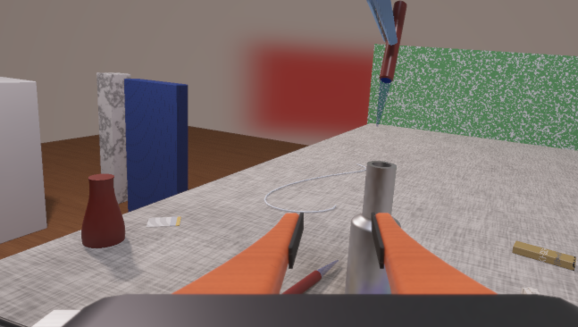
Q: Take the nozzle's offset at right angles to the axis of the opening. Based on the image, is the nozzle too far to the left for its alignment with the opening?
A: Yes
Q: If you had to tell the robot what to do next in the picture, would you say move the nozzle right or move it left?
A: I'd say move it right.
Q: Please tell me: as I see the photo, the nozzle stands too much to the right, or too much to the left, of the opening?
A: Too much to the left
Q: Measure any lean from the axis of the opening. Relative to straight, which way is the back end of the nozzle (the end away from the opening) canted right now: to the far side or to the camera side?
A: Far side
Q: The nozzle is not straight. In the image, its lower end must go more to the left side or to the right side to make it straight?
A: right
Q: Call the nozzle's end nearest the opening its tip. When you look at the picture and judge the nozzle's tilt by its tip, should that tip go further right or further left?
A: The tip should go further right.
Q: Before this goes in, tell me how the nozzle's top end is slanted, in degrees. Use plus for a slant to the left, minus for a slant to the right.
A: -4.7°
